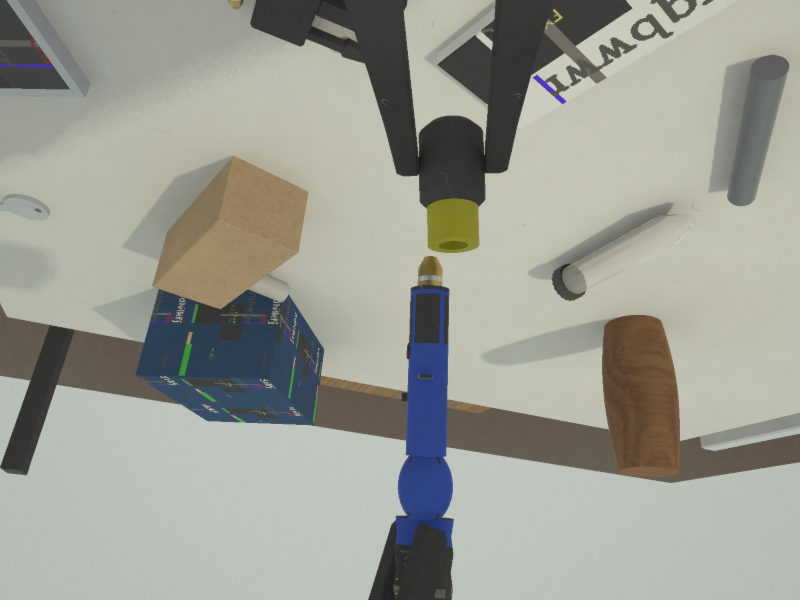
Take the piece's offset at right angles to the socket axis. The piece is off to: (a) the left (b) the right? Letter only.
a
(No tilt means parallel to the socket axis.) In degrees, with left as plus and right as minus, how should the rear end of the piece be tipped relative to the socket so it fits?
-2°
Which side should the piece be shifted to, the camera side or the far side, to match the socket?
The camera side, 7.4 mm.
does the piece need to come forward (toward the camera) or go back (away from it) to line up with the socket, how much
forward, 7.4 mm
